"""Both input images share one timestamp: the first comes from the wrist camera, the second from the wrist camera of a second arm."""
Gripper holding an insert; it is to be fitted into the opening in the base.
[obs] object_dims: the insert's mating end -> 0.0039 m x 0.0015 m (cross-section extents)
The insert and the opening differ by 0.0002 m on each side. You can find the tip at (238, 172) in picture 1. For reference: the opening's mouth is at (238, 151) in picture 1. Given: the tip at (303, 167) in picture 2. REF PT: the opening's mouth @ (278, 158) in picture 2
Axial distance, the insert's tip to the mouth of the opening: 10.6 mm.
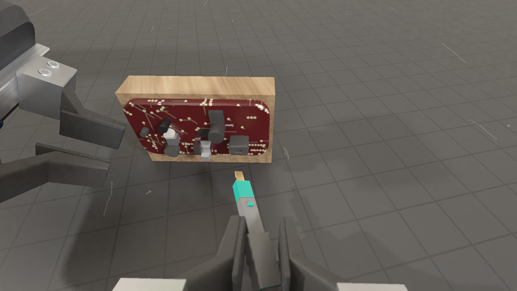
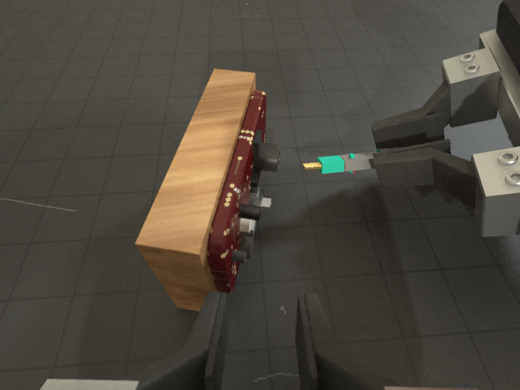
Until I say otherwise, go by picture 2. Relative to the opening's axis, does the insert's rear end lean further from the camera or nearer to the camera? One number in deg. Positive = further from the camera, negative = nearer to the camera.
11

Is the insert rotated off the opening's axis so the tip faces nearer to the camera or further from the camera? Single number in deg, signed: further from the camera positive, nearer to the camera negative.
-11

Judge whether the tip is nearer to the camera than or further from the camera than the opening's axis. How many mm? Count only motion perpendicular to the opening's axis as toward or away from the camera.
3 mm further

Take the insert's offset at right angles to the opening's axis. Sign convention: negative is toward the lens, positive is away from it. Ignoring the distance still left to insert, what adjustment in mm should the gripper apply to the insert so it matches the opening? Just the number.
-3

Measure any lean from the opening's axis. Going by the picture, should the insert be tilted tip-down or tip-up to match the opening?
tip-up

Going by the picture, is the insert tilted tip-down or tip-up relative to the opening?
tip-down

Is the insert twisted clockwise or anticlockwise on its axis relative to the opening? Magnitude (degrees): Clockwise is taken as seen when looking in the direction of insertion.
Unclear from this view: probably between 47° clockwise and 12° clockwise. A closer look or another angle would help.
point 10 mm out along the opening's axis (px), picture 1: (236, 166)
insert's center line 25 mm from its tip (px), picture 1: (250, 218)
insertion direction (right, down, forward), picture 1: [0.02, -0.73, 0.68]
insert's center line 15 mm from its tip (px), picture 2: (339, 163)
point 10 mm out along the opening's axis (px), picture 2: (303, 161)
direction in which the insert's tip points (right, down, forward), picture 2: [-0.99, 0.10, -0.07]
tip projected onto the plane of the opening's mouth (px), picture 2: (278, 163)
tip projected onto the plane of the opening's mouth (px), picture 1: (239, 155)
